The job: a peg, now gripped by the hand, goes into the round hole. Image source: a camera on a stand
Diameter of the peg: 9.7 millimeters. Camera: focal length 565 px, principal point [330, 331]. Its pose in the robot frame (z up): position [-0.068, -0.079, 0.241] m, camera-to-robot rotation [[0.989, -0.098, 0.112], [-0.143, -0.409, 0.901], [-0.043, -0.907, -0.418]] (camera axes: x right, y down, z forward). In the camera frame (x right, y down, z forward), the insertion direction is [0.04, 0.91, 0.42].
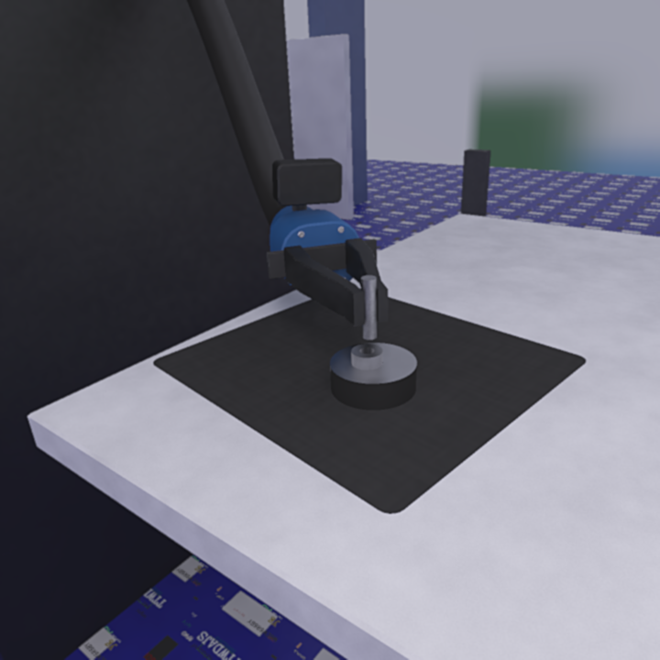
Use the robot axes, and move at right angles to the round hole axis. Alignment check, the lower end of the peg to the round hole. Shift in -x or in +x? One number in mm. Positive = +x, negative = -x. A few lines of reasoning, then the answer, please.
Move right ≈ -1.9 mm, along [0.98, -0.20, 0.00]
Move away from the camera ≈ -2.0 mm, along [0.20, 0.98, 0.00]
x: -1.9 × 0.98 + -2.0 × 0.2 = -2.3 mm
=> -2.3
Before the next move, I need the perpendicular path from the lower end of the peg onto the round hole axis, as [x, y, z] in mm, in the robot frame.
[-2.3, -1.6, 0.0]
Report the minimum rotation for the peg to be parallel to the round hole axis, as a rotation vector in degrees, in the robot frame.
[0, 0, 0]
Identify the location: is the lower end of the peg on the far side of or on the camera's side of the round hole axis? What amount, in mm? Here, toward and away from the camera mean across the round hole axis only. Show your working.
Tip at [369, 336], round hole at [367, 350]
Gap along the axis ≈ 9.6 mm
Pushed straight in, it lands at [369, 349]
Its miss has a component of 1.3 px away from the camera
Scale that way ≈ 0.66 px/mm
Offset = 1.3 / 0.66 = 2.0 mm
=> 2.0 mm to the far side
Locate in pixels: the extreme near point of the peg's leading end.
[369, 339]
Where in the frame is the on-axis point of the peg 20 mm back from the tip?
[369, 309]
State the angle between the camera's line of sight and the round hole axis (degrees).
63
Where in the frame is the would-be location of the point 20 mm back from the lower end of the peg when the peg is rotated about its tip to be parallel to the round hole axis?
[369, 309]
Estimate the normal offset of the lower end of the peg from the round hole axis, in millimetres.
2.8
